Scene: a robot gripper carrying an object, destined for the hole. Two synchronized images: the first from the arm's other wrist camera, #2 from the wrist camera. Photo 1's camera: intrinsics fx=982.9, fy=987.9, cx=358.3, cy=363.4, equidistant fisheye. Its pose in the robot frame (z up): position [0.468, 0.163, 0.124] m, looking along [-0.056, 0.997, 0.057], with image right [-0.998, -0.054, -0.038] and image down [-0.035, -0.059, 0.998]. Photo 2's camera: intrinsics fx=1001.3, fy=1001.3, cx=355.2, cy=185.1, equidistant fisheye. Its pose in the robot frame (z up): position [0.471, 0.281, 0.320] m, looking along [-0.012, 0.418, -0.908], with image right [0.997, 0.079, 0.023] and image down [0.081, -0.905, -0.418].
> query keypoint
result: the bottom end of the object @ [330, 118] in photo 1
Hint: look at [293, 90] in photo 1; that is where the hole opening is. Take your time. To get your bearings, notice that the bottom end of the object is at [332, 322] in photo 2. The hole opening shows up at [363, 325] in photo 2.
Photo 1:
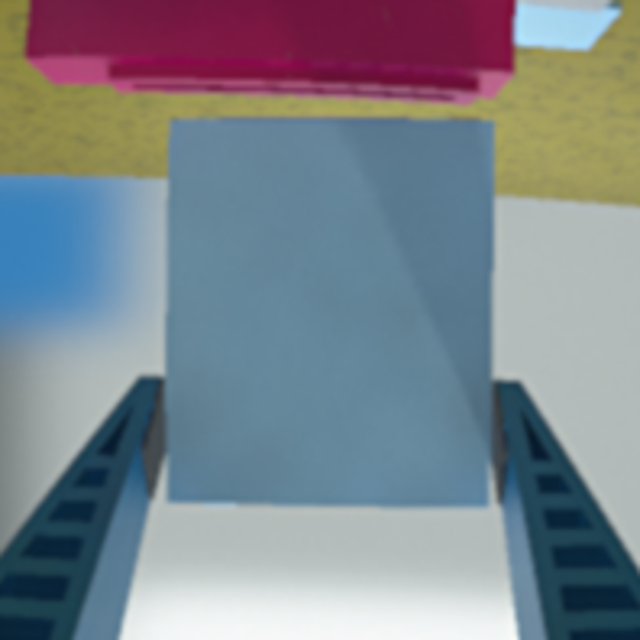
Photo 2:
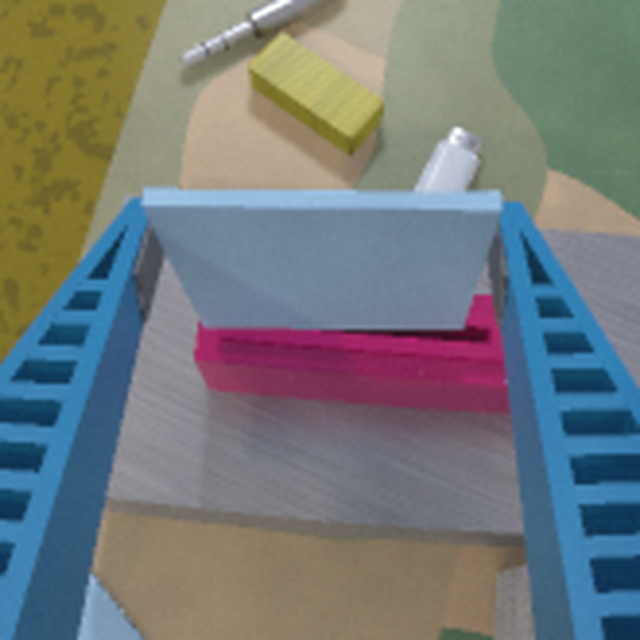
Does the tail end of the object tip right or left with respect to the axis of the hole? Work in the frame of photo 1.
Right
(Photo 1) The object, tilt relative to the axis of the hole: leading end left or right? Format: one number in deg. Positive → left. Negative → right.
2
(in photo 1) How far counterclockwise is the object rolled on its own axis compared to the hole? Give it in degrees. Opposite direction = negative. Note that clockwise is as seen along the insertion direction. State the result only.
4
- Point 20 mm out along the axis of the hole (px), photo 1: [288, 191]
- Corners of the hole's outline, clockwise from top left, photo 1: [131, 84], [456, 96], [453, 100], [134, 88]
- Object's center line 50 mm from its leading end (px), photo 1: [328, 379]
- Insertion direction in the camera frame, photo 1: [0.04, -1.00, -0.06]
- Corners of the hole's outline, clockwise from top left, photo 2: [237, 306], [490, 327], [489, 343], [235, 322]
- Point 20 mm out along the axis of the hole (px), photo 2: [365, 300]
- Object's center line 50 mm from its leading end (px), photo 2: [325, 249]
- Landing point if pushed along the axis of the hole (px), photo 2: [332, 329]
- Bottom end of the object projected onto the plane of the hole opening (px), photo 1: [332, 89]
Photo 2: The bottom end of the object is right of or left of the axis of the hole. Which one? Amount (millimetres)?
Left, 8 mm
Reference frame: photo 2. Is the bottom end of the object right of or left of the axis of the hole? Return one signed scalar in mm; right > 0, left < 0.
-8
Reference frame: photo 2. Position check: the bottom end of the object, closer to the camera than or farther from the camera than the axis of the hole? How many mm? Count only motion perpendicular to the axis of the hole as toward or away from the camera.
Closer, 1 mm
